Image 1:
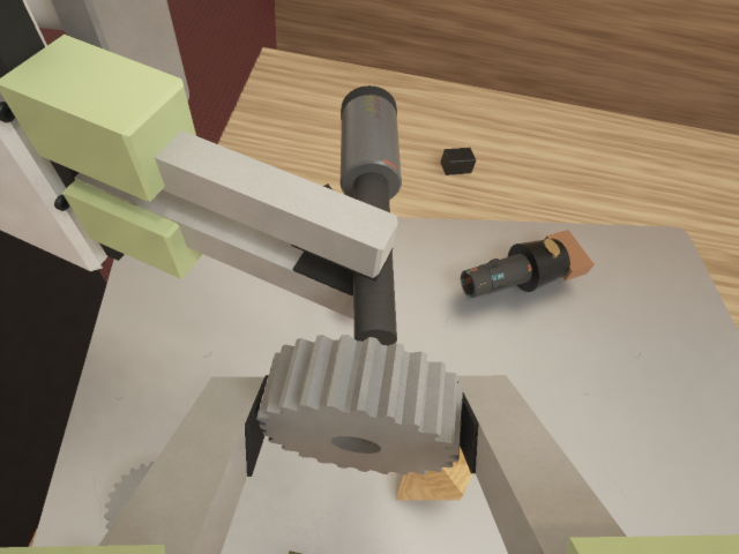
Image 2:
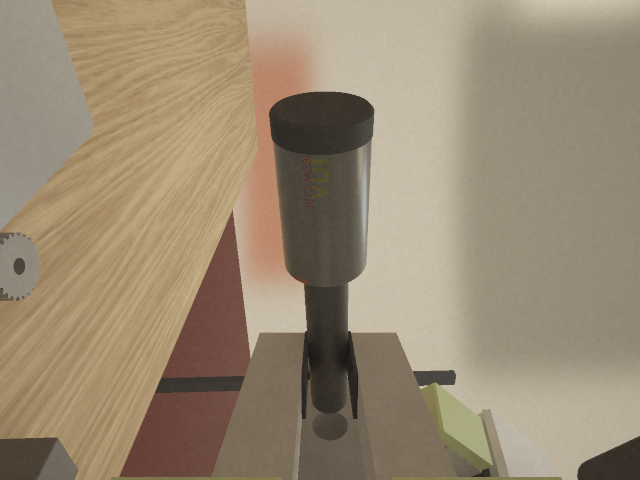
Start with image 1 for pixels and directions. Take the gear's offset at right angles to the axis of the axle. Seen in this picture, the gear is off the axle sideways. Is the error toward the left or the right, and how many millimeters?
Toward the left, 2.3 mm
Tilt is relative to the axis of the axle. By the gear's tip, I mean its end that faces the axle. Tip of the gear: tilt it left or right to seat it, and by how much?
Left by 10°
